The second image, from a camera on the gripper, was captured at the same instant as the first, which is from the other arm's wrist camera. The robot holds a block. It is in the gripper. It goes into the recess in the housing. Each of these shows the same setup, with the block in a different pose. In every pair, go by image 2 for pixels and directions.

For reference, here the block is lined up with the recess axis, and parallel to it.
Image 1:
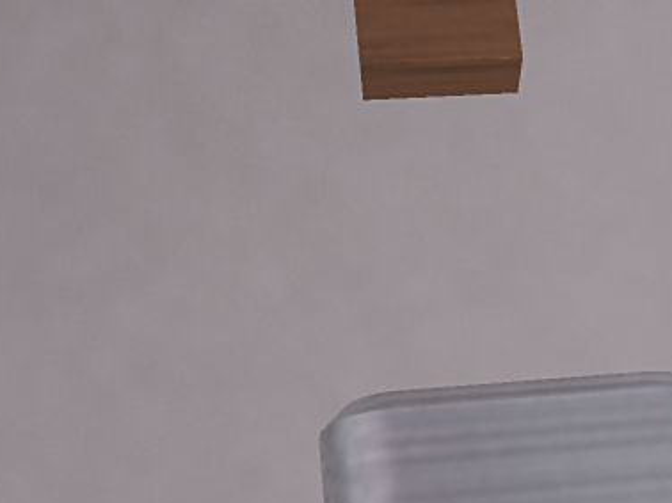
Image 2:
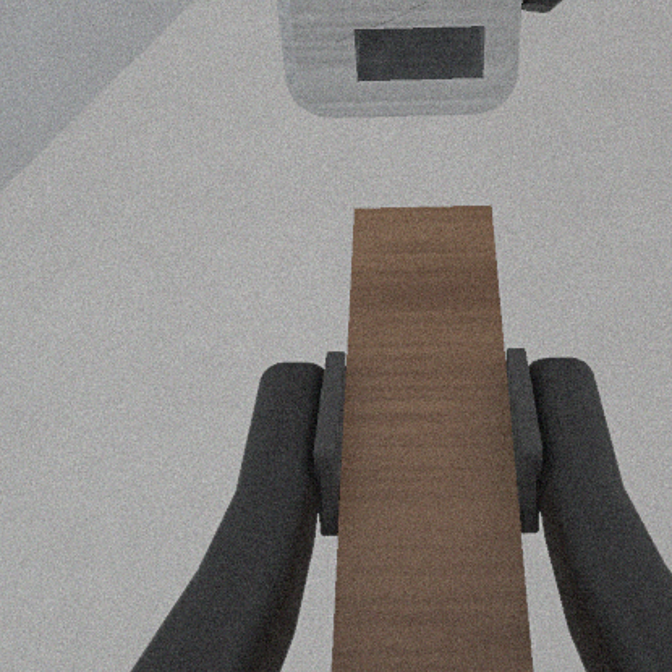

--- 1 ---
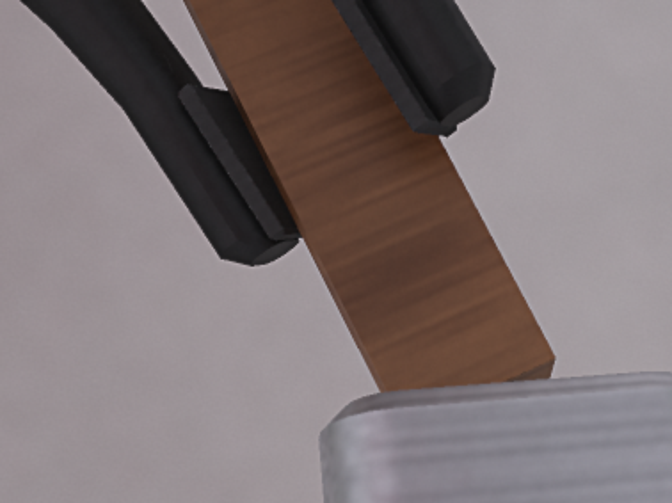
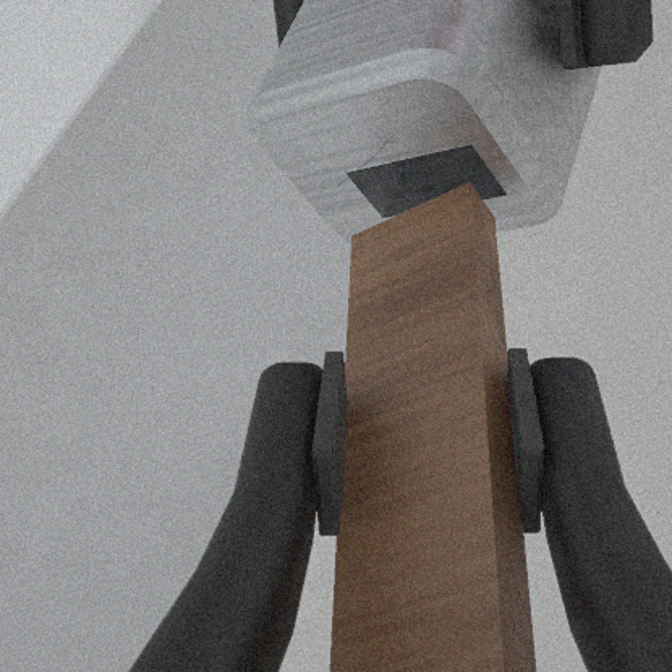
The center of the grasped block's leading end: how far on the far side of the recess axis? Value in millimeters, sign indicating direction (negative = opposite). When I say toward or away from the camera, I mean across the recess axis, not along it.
2.2
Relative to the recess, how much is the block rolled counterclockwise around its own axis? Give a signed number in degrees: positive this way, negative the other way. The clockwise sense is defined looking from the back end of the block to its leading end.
-1.0
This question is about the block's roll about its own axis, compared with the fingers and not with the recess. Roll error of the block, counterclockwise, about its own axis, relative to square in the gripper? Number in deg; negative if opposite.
29.1
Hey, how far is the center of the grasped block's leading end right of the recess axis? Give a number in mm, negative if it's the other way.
1.5
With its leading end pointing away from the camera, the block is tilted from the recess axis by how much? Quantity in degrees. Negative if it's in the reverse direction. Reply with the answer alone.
15.2
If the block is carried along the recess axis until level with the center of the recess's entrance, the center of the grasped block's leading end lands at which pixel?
(432, 200)

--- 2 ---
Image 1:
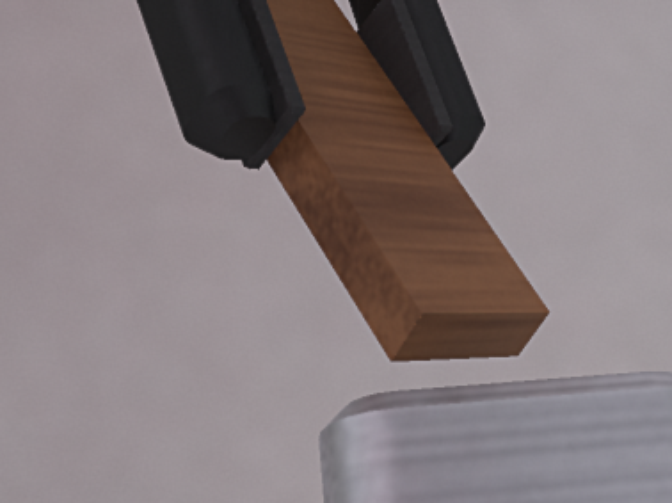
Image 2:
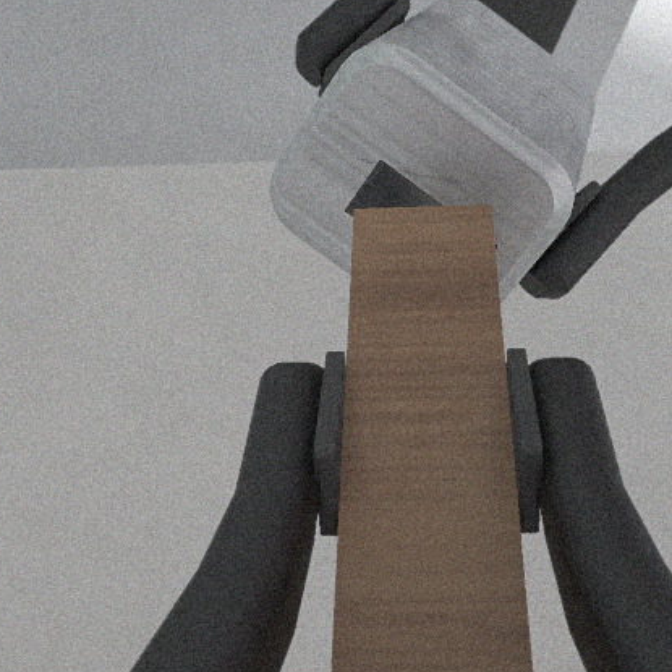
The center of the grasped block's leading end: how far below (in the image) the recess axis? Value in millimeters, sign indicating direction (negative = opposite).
-2.8
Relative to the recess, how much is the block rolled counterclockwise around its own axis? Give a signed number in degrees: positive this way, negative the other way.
34.4
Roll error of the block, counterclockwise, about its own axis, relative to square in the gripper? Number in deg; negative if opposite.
0.7
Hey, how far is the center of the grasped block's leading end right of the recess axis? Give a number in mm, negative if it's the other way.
1.8
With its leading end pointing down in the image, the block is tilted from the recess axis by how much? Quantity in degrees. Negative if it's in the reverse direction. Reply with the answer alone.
-23.3
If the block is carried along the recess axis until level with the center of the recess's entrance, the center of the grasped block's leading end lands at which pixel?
(436, 206)

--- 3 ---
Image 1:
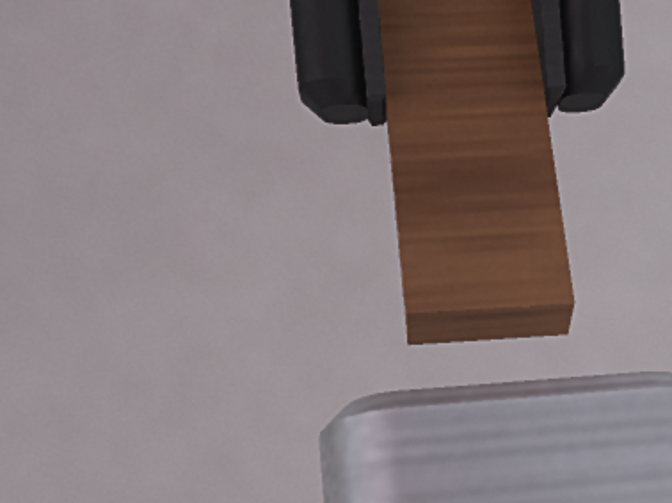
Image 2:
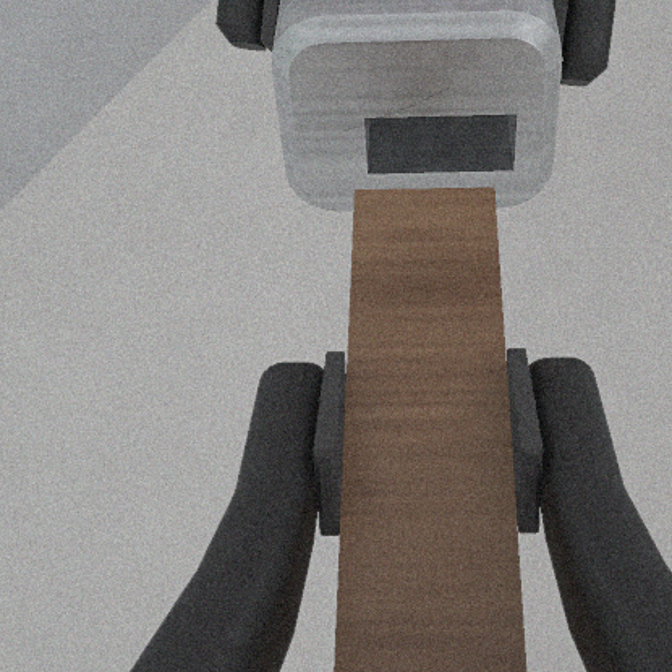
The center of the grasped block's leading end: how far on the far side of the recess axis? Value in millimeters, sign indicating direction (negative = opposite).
0.4
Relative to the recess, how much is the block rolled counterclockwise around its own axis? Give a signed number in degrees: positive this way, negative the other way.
0.0
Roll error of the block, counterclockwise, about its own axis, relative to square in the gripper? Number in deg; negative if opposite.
0.0
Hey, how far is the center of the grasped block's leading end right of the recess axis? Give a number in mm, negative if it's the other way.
-2.0
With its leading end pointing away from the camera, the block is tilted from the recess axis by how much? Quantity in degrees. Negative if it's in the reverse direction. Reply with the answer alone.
-7.4
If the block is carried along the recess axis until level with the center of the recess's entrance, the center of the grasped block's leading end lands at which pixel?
(423, 148)

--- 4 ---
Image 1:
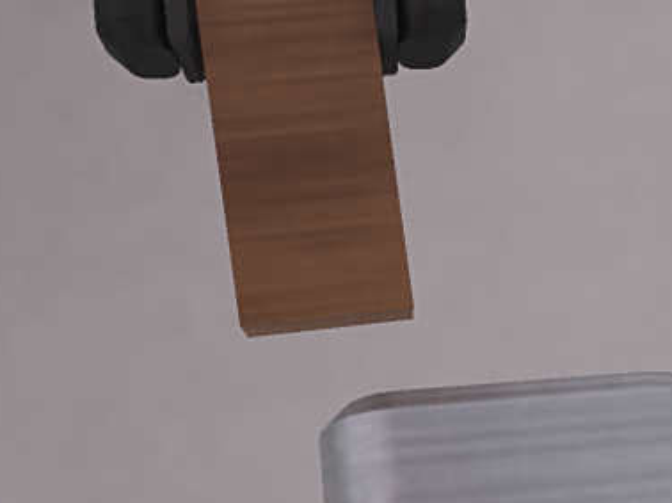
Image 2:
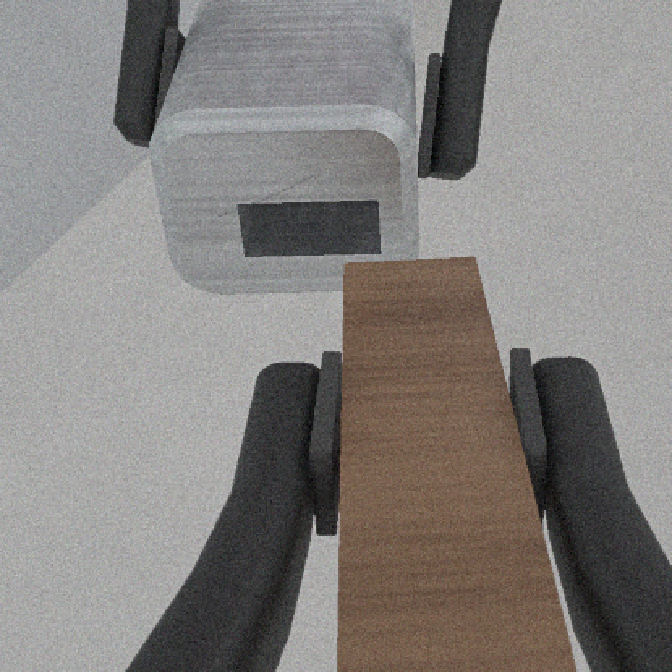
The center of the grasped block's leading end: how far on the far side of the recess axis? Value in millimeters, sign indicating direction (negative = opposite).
-1.2
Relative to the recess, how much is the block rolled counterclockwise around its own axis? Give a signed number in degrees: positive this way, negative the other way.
0.0
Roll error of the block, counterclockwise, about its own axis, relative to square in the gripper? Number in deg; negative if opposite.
0.4
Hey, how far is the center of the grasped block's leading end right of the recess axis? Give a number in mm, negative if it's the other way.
12.0
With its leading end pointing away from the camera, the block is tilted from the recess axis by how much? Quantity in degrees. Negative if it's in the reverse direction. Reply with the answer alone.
11.7
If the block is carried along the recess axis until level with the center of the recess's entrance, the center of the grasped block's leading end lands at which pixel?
(409, 226)
